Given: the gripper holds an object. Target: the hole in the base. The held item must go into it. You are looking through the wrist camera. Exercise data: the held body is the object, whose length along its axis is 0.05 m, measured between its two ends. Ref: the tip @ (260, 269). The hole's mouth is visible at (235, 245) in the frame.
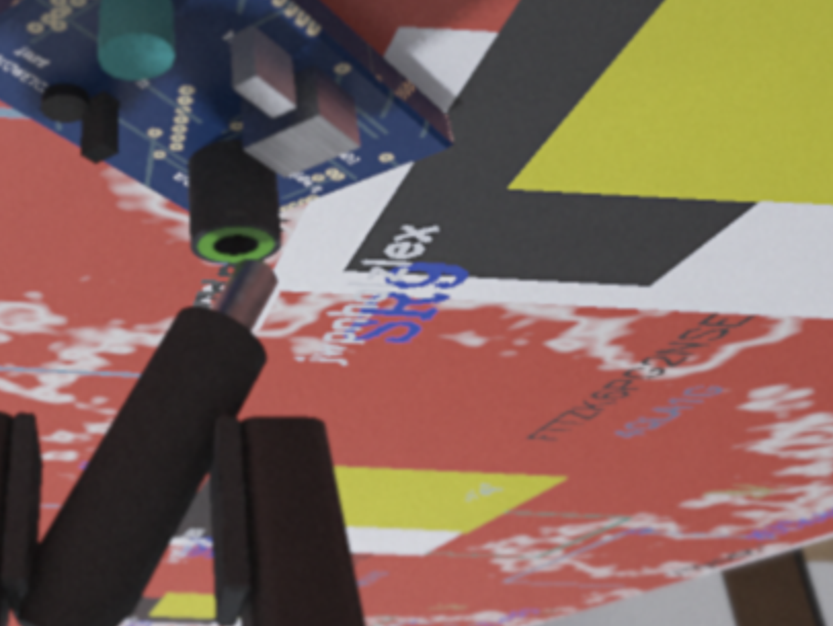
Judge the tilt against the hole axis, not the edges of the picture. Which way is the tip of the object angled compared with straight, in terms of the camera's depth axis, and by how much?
Away from the camera, 10°

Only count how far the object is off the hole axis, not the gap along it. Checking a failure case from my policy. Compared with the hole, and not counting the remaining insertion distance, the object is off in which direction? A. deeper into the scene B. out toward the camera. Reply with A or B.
B

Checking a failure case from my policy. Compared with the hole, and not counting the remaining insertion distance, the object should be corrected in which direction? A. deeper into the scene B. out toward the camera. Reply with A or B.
A

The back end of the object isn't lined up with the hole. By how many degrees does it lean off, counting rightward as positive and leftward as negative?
-28°

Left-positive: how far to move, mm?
2.8 mm

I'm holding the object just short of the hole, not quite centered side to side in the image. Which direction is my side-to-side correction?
Leftward.

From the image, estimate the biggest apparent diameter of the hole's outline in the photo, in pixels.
48

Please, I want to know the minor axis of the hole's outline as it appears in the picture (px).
22

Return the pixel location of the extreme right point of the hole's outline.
(259, 243)

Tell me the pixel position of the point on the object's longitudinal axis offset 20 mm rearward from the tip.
(186, 400)

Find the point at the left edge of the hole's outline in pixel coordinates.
(212, 246)

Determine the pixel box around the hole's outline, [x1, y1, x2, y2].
[212, 234, 259, 255]

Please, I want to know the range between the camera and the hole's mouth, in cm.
12.9 cm

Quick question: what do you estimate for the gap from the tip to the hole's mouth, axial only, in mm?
4.1

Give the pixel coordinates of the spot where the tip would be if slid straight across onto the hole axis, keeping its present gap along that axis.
(237, 274)

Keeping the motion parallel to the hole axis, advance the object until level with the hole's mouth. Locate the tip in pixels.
(258, 239)
